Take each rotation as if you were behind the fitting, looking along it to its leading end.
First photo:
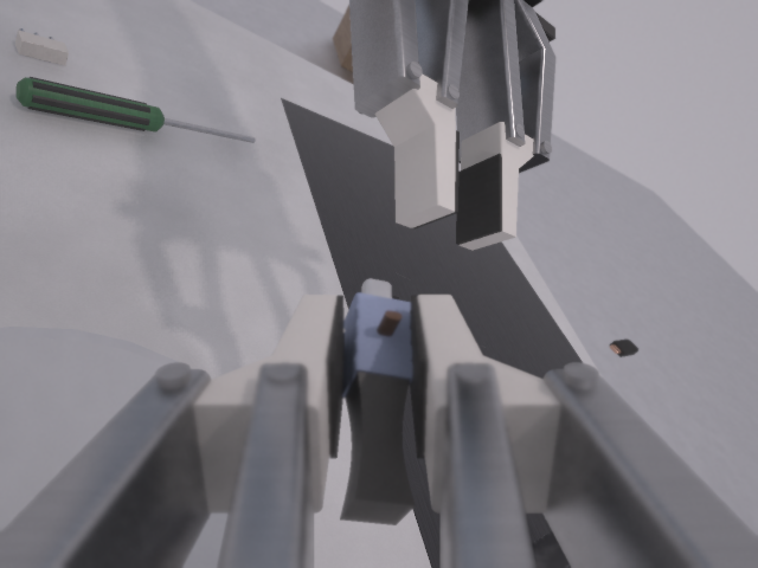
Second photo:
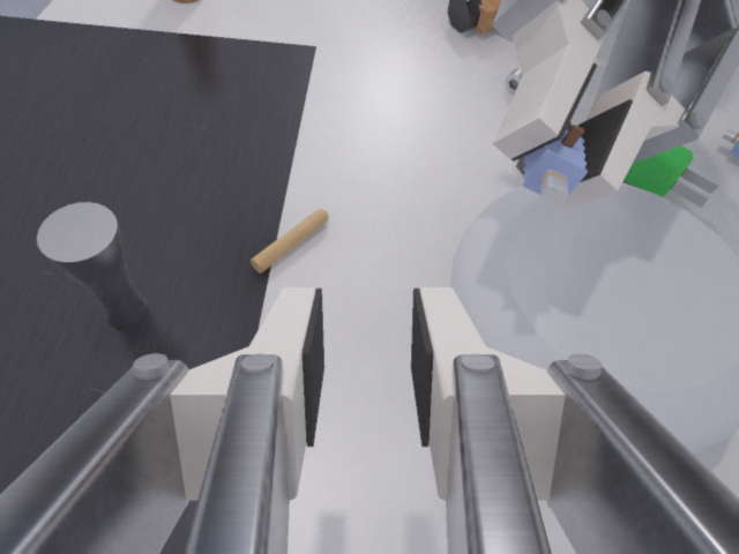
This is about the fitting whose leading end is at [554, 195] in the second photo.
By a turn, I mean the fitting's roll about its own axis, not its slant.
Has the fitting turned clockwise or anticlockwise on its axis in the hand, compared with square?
Clockwise
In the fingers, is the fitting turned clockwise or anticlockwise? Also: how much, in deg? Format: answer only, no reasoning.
16.7 degrees clockwise
